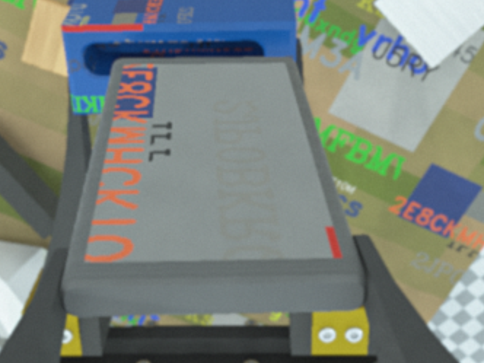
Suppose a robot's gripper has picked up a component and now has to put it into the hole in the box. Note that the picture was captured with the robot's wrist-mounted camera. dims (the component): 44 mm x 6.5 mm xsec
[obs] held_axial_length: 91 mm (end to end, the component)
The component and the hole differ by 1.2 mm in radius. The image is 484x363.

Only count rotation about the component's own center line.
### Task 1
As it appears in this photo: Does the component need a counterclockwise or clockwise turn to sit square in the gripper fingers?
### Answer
Counterclockwise
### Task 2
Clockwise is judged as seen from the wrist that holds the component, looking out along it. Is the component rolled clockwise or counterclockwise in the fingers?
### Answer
Clockwise
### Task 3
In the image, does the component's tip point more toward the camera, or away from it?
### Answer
Away
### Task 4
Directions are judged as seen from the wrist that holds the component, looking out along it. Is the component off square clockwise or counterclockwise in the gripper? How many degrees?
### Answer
Clockwise, 1.9°
